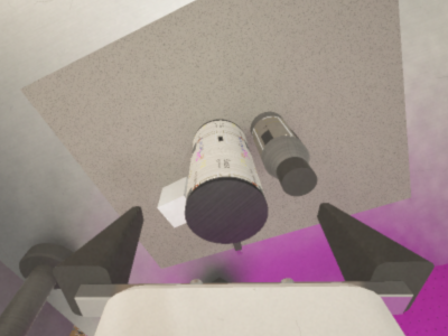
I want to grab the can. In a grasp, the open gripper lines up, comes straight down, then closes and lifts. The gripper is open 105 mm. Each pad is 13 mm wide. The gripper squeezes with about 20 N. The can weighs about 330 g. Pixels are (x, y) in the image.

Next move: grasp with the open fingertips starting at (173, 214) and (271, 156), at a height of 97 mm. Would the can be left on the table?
No
